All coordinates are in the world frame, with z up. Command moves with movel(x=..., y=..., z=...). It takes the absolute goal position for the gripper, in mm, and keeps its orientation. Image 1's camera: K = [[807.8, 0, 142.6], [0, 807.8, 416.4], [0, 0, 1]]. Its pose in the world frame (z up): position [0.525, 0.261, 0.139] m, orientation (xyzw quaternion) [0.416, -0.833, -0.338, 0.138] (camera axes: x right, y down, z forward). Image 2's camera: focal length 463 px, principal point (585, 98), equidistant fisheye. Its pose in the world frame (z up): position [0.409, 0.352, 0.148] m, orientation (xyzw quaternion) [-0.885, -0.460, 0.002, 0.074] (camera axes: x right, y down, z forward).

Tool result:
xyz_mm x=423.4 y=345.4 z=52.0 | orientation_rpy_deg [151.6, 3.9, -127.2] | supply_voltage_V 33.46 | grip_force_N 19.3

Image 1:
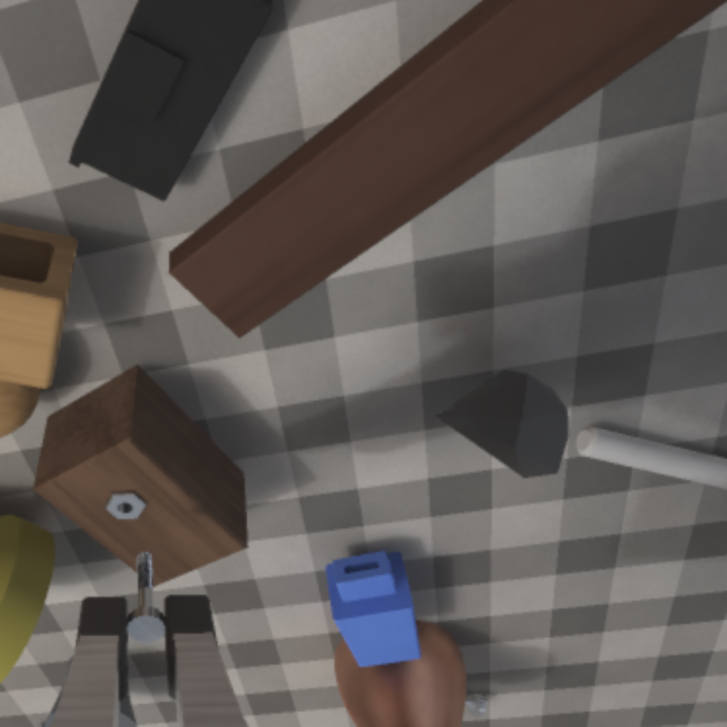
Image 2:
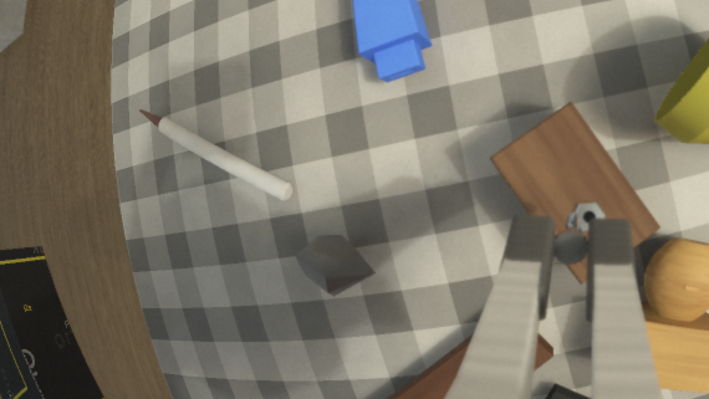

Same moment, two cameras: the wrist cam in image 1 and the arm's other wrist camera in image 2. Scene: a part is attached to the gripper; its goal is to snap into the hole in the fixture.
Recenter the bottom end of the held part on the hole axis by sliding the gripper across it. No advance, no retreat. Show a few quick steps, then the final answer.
Now at x=423.4 y=345.4 z=52.0
Move by x=3.7 y=3.1 z=0.0
x: 423.4 + 3.7 = 427.1
y: 345.4 + 3.1 = 348.5
z: 52.0 + 0.0 = 52.0
So: movel(x=427.1, y=348.5, z=52.0)
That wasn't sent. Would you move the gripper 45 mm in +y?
movel(x=423.4, y=390.4, z=52.0)
